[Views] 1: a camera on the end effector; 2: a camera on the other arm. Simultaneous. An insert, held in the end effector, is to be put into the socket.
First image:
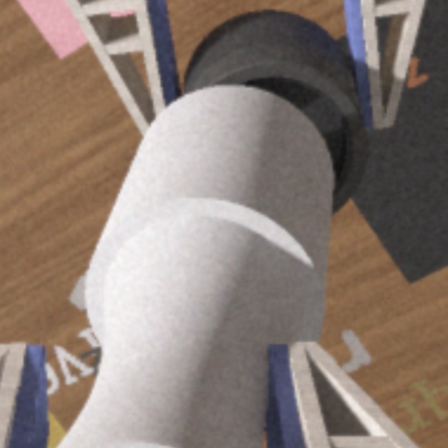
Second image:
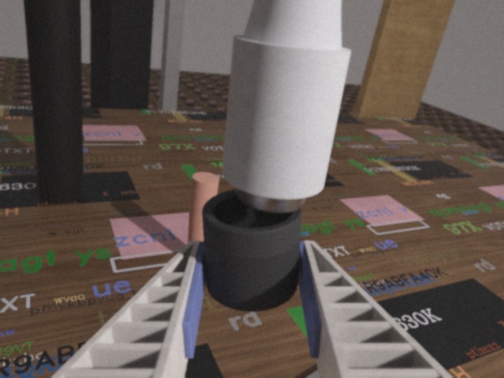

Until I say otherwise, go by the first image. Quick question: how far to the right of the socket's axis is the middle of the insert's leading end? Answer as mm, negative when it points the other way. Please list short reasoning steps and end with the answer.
Leading end at (238, 159), socket at (272, 152)
Gap along the axis ≈ 3.5 mm
Pushed straight in, it lands at (238, 148)
Its miss has a component of 34.4 px to the left
Scale that way ≈ 7.25 px/mm
Offset = 34.4 / 7.25 = 4.7 mm
So: -4.7
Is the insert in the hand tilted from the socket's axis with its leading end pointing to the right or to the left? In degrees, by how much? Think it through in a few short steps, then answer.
Leading end at (238, 159)
50 mm back along its center line: (188, 368)
If it were straight, that would be at (243, 364)
The difference has a component of 55.5 px to the left
At about 10.12 px/mm, that's 55.5 / 10.12 = 5.5 mm
Its rear end leans asin(5.5 / 50) = 6° that way, so its leading end points to the right
So: 6 degrees right
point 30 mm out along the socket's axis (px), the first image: (282, 255)
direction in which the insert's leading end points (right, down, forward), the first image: [0.14, -0.44, 0.89]
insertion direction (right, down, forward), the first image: [0.03, -0.43, 0.90]
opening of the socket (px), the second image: (251, 207)
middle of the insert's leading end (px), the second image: (269, 197)
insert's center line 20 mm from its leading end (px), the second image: (280, 122)
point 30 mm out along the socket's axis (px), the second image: (251, 93)
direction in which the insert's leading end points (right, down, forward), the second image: [-0.11, 0.91, 0.41]
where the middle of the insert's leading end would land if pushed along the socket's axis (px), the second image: (269, 209)
